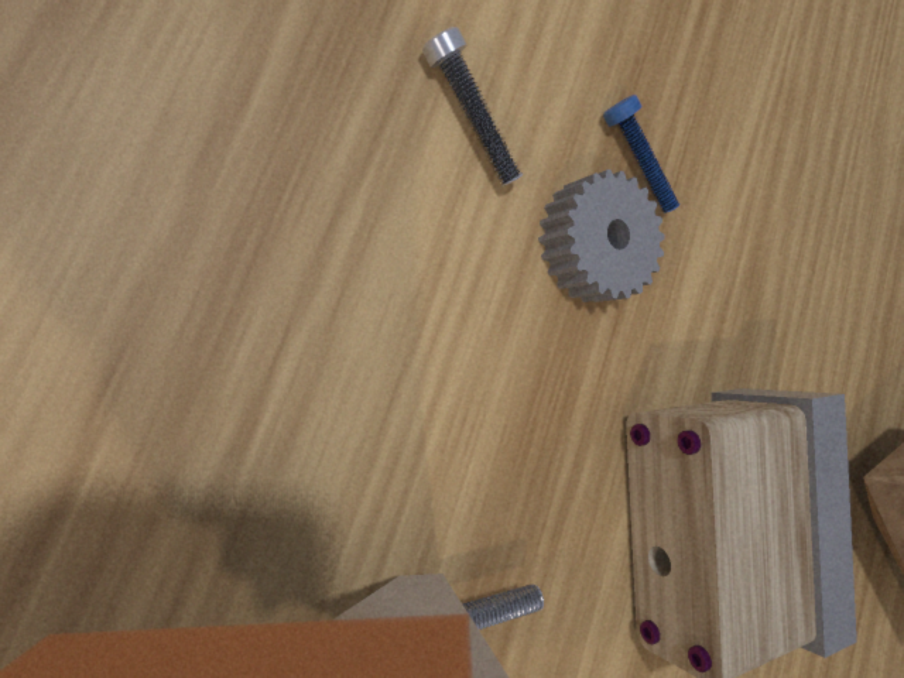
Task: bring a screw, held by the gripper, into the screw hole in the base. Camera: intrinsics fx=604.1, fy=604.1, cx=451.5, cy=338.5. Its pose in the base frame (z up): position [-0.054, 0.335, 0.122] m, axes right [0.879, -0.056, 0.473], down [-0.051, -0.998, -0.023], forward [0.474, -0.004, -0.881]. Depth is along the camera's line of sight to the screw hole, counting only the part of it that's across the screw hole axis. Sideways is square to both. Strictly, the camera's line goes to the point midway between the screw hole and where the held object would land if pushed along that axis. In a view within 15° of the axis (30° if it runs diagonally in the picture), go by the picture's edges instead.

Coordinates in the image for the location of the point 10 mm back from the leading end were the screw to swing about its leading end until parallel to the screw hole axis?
(498, 608)
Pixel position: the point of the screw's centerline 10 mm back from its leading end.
(498, 608)
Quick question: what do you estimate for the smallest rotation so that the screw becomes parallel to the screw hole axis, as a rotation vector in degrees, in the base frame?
[0, 0, 0]
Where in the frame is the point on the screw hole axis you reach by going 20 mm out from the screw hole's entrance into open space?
(598, 579)
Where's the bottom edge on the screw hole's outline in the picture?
(665, 576)
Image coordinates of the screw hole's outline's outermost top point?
(653, 546)
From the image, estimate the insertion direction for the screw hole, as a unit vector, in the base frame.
[1.00, -0.01, 0.00]
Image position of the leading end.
(536, 597)
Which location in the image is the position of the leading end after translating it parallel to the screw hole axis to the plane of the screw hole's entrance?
(657, 560)
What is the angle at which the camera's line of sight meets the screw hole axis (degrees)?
47
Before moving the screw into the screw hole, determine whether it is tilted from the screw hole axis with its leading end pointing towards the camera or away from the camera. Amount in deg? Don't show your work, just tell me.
0°
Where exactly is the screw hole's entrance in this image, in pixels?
(659, 561)
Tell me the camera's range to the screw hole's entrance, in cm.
17.0 cm
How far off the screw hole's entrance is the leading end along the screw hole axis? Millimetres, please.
37.6 mm
